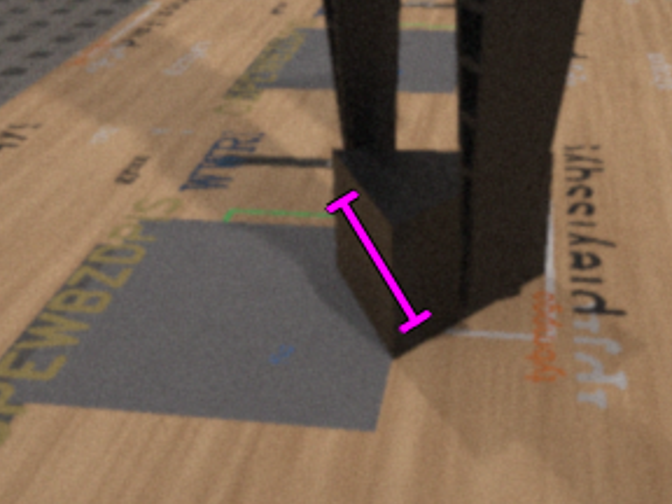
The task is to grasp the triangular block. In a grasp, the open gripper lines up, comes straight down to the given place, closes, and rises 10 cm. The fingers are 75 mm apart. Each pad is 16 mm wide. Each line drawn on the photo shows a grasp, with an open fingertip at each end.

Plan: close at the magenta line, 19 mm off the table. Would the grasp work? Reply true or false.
true
